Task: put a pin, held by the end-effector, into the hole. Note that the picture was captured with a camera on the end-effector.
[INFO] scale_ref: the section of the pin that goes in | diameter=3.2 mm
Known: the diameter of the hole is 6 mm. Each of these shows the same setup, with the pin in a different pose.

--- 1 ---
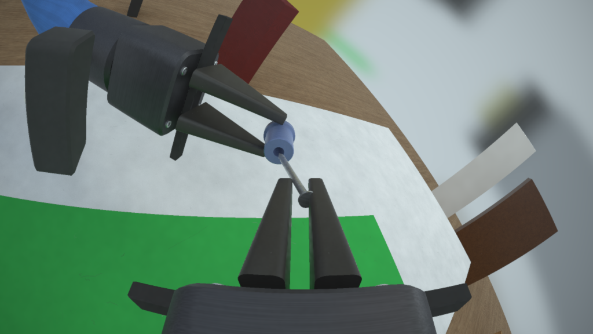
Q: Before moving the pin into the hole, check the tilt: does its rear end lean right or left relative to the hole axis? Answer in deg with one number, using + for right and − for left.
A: 13
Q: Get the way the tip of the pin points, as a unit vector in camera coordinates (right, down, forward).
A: [-0.28, -0.41, 0.87]
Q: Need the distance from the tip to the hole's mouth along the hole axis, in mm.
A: 1

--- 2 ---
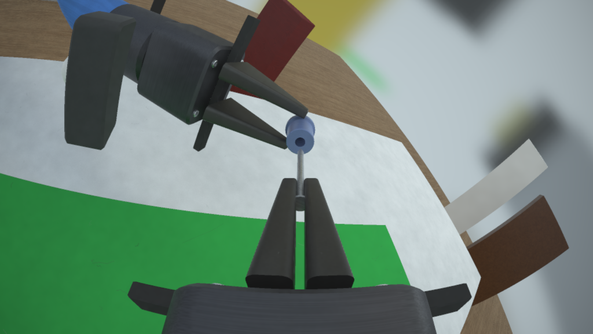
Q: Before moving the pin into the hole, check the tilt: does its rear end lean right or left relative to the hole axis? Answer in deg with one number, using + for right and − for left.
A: 0
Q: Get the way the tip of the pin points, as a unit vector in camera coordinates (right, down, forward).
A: [0.02, -0.49, 0.87]
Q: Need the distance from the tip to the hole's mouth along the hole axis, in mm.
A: 11
